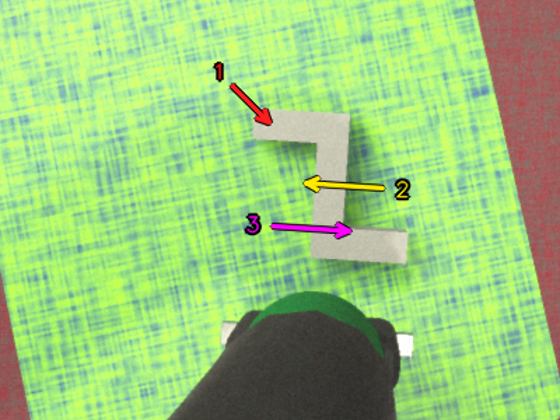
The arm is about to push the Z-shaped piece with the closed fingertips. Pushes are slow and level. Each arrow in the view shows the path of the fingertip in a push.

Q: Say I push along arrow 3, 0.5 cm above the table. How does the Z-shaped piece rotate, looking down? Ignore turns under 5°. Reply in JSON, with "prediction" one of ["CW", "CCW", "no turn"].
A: {"prediction": "CCW"}
